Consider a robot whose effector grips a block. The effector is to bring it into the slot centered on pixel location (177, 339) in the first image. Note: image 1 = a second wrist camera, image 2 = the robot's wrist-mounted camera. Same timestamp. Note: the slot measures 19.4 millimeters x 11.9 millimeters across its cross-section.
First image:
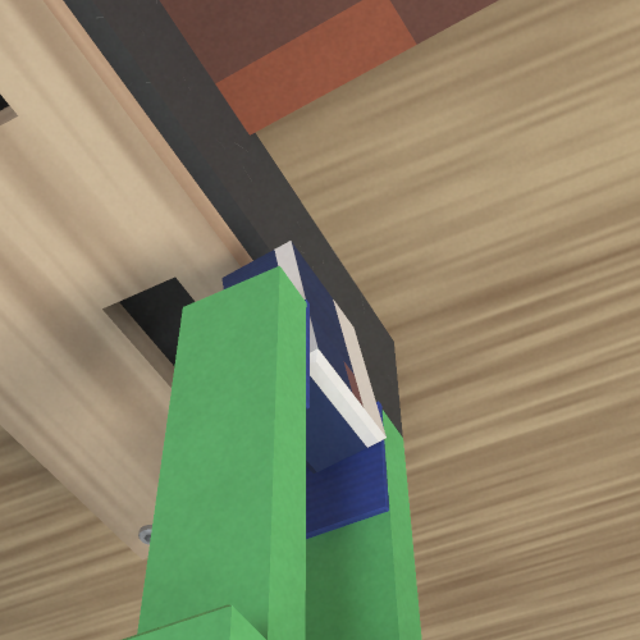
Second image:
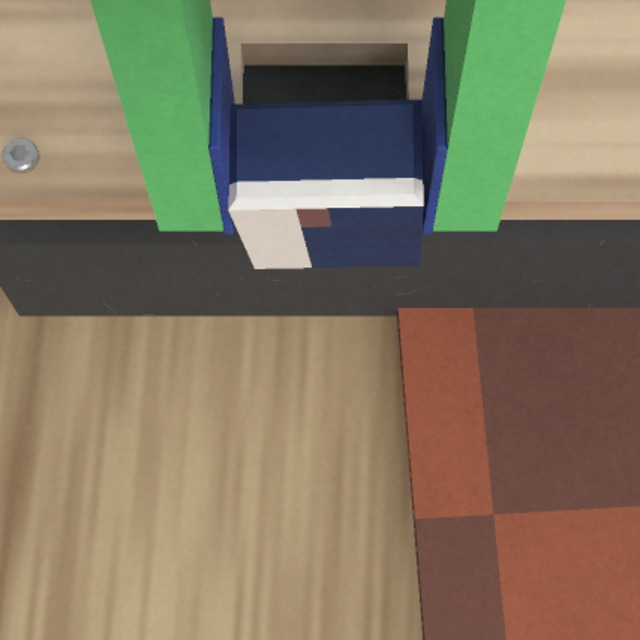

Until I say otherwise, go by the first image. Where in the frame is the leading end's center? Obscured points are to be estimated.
[289, 299]

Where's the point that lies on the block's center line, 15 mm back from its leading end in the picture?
[306, 377]

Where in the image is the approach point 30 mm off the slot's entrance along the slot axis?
[153, 512]

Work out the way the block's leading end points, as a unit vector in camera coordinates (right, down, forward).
[-0.17, -0.60, 0.78]

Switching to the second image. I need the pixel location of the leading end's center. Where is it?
[337, 223]

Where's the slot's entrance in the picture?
[324, 88]

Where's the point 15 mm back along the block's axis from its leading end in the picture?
[329, 177]

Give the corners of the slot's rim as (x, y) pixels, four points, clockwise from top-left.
[240, 43], [407, 43], [409, 134], [238, 134]

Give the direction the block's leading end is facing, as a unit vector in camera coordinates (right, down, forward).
[0.06, 0.15, 0.99]

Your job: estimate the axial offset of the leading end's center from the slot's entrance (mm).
3.3

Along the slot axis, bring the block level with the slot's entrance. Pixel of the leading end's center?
[337, 236]

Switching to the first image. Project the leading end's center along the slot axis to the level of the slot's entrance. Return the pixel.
[289, 283]

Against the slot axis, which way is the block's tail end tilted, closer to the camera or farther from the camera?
closer

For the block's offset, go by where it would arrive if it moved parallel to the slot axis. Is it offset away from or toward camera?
Toward

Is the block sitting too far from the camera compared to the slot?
No
